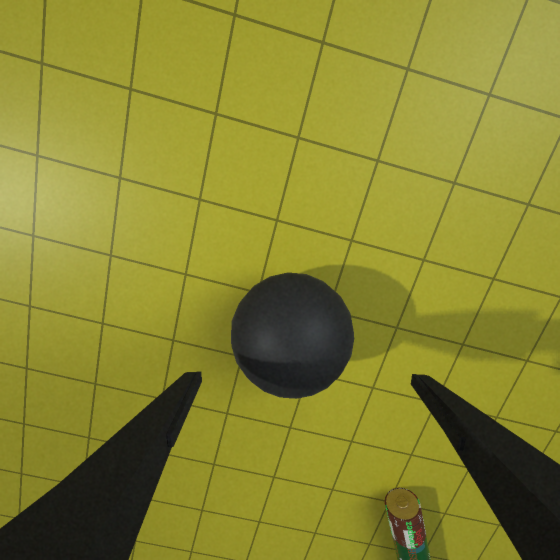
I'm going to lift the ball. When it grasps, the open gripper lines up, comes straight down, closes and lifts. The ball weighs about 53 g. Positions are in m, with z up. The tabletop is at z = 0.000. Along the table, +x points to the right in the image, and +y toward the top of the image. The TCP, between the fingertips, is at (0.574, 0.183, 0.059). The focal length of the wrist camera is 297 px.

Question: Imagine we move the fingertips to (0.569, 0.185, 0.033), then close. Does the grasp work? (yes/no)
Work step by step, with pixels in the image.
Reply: Open fingertips: (206, 338) and (376, 340)
Their height above the table: 0.033 m
Way in: clear.
The fingers overlap it by 0.022 m from their tips.
Width at the pads: 0.053 m
Once gripped, the pads press on it about 10° from head-on.
Weight: about 53 g
Center of mass: (291, 333), 0.001 m horizontally from the middle of where it's gripped
The pads can hold that.
Answer: yes
